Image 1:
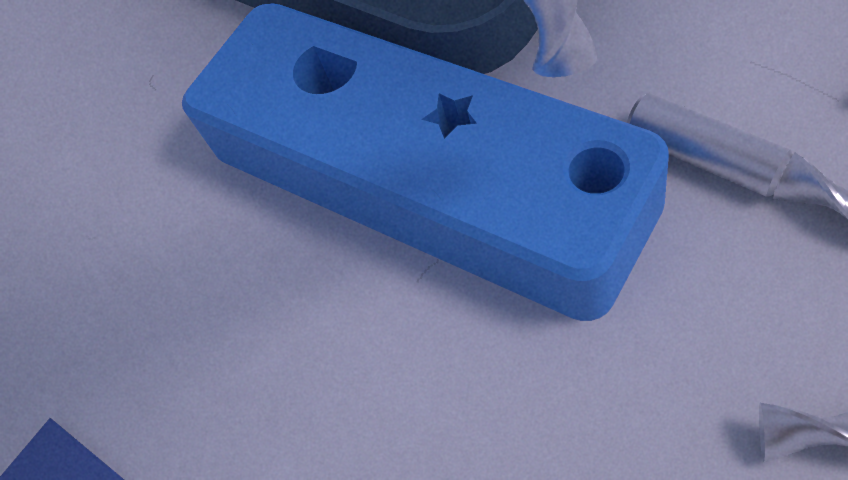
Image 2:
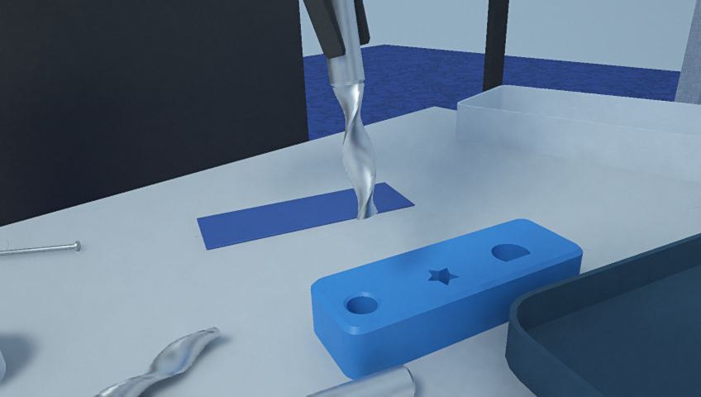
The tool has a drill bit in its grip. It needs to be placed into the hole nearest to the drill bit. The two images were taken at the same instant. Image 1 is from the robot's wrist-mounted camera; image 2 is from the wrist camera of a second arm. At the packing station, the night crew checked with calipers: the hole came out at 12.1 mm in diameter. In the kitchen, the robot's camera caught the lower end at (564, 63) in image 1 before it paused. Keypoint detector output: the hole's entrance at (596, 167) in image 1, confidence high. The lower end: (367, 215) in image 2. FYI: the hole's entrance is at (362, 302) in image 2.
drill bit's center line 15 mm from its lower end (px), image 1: (552, 21)
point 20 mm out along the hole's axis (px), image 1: (593, 112)
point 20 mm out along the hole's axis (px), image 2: (360, 257)
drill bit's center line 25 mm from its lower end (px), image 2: (357, 147)
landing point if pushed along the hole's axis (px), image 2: (369, 296)
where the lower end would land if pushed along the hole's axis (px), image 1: (573, 167)

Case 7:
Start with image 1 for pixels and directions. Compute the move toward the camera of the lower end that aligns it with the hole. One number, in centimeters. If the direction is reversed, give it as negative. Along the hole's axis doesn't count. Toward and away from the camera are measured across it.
0.04

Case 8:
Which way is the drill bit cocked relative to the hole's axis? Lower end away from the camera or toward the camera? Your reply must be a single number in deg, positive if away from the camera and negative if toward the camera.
12

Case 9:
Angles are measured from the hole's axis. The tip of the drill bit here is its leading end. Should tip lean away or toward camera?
toward

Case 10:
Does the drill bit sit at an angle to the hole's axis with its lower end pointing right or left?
right

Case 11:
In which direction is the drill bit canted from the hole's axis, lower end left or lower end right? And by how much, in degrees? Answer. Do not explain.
5° right
